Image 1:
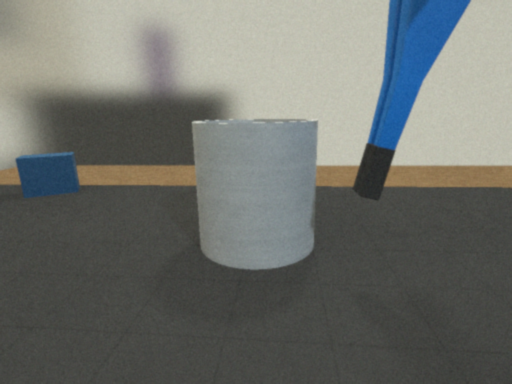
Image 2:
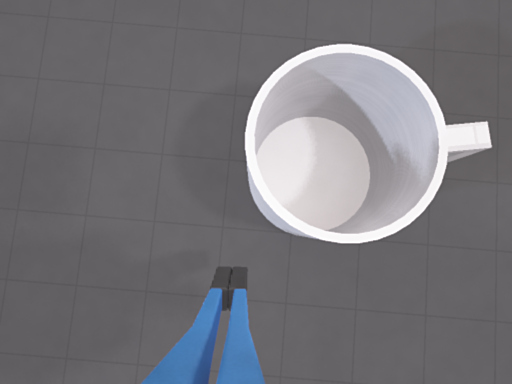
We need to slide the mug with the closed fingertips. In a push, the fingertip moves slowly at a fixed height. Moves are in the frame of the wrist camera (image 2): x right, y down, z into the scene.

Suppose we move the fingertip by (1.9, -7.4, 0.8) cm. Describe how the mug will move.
It slides, and turns clockwise by about 35° (seen from above).
